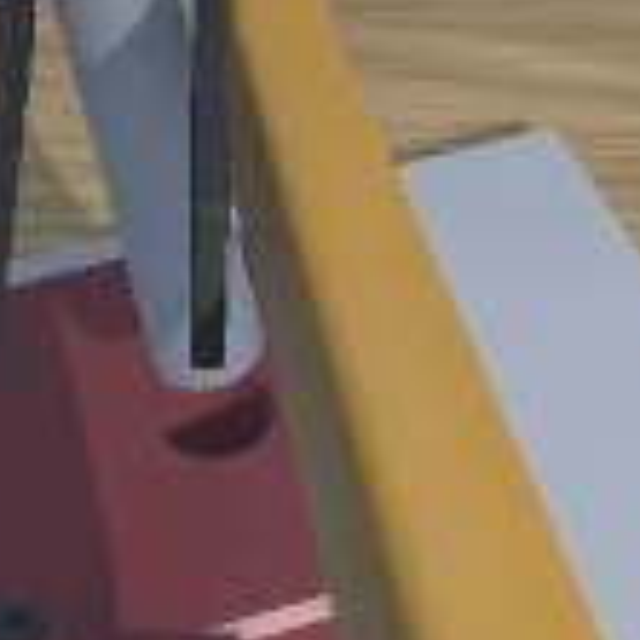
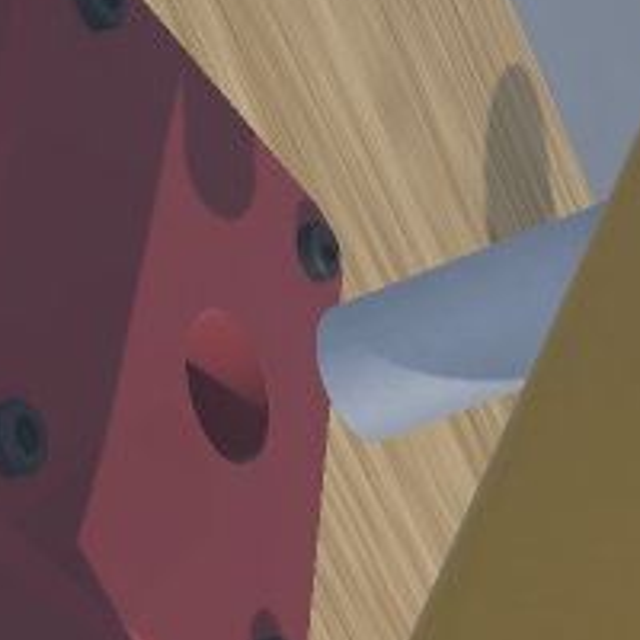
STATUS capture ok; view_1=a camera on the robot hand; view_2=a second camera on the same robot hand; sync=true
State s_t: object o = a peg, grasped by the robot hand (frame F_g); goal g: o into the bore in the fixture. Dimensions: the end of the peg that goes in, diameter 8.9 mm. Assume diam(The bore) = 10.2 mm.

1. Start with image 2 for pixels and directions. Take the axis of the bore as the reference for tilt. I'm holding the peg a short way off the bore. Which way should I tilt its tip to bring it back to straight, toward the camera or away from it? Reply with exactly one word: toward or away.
toward

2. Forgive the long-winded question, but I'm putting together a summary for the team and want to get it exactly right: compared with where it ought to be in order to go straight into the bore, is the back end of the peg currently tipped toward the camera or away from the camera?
Toward

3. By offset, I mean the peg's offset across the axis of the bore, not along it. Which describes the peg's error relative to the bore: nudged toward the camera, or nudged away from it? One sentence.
It's nudged toward the camera.

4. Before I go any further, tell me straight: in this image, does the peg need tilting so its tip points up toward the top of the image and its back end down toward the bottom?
Yes

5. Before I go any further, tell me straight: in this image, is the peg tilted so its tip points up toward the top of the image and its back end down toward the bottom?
No

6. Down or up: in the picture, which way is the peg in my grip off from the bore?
down
